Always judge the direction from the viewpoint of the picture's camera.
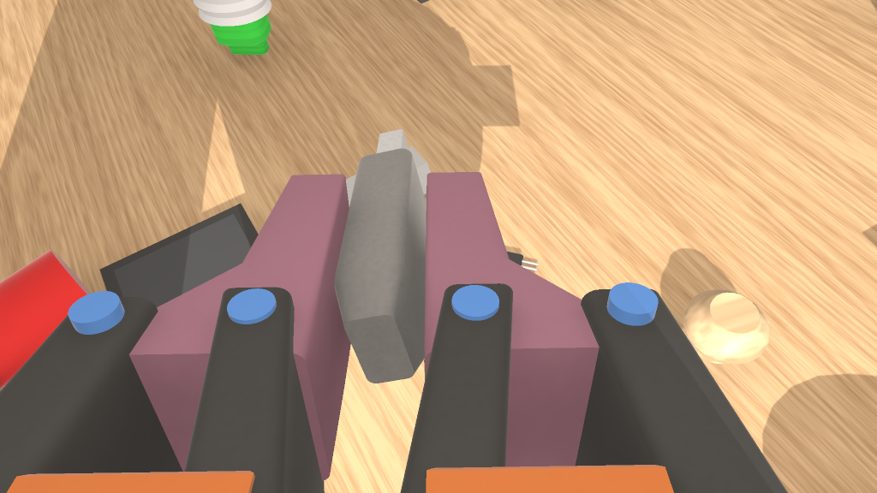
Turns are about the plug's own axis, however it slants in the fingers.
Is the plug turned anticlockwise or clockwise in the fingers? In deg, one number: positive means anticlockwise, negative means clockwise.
+12
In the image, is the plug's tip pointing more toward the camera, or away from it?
away
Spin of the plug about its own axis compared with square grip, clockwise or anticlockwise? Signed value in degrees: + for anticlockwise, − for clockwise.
+12
